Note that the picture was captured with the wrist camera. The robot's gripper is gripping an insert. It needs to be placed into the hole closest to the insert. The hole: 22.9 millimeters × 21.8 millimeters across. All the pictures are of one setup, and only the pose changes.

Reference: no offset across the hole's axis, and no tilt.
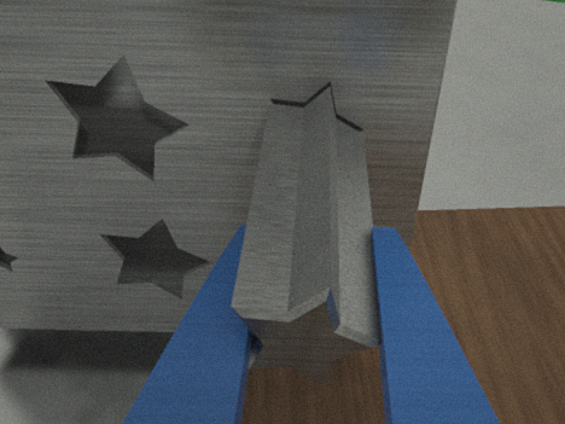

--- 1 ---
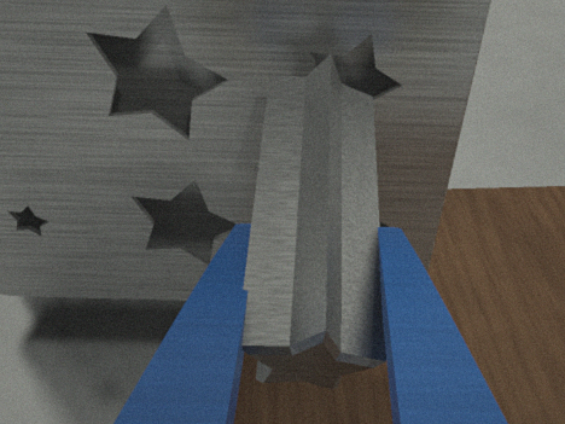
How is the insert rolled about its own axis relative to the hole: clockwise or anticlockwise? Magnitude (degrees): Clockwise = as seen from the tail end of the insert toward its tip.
7° anticlockwise
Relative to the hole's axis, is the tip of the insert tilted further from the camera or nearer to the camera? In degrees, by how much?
14° nearer
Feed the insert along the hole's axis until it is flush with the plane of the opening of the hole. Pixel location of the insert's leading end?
(319, 79)

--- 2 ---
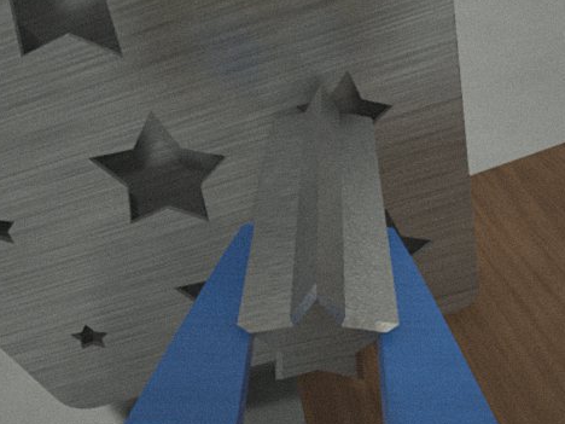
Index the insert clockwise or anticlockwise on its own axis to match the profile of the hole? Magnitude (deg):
4° clockwise
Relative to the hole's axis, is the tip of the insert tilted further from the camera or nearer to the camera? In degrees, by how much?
0°
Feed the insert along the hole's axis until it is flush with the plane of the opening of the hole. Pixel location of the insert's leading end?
(321, 127)

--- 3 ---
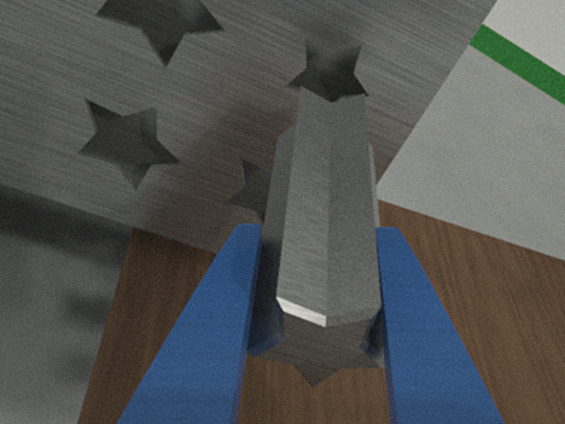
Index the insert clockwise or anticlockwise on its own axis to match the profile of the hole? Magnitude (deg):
0°
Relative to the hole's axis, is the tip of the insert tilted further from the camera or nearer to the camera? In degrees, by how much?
0°
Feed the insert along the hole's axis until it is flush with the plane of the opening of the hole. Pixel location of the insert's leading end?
(329, 78)

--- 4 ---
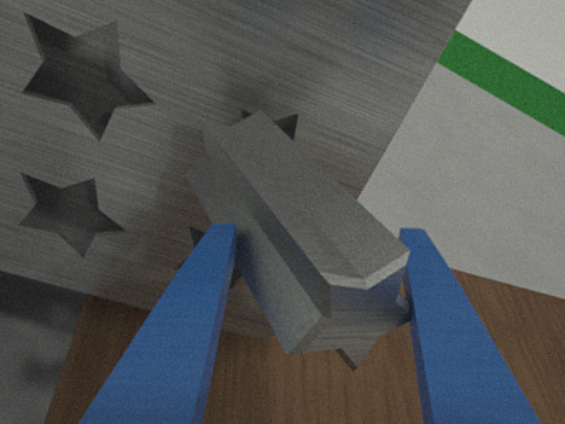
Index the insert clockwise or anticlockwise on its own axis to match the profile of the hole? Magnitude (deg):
1° clockwise
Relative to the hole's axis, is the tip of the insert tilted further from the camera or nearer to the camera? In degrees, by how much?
14° further
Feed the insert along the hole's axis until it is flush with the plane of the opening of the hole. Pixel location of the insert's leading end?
(238, 126)

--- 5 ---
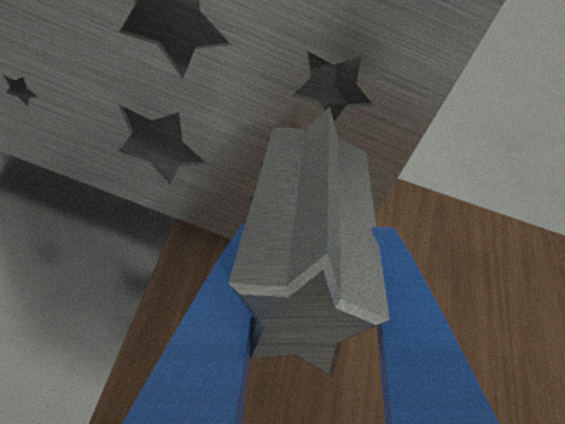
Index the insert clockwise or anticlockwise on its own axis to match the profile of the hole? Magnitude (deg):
23° clockwise
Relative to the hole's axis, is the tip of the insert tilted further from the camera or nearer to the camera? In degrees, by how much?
18° further
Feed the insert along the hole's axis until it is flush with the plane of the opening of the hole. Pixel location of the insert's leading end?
(336, 96)
